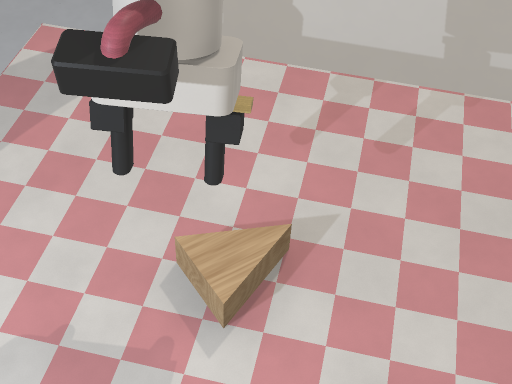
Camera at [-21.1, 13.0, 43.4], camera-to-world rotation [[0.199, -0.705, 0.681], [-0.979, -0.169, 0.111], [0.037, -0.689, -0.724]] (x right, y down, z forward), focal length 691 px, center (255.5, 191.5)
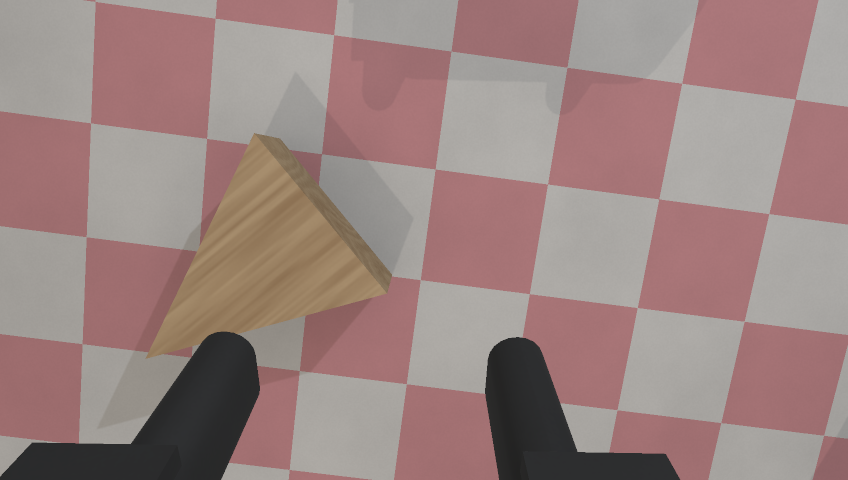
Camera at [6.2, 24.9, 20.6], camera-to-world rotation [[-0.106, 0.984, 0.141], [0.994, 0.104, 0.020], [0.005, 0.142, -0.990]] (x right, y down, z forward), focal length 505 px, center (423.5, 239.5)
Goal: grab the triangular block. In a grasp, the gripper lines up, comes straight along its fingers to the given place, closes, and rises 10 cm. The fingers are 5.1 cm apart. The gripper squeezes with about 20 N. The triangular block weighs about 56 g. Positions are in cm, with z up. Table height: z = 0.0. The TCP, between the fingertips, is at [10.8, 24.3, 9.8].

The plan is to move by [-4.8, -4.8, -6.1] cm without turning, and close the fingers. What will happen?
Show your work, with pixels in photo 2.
Open fingertips: [181, 141] and [336, 144]
Their height above the table: 3.7 cm
Way in: clear.
Between the pads: nothing. They close 0.3 cm short of it.
Answer: The fingers miss it, and close on air.

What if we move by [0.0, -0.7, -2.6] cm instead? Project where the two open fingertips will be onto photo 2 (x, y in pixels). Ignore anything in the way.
[262, 328] and [447, 331]

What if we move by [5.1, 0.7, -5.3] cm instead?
[319, 448] and [467, 451]
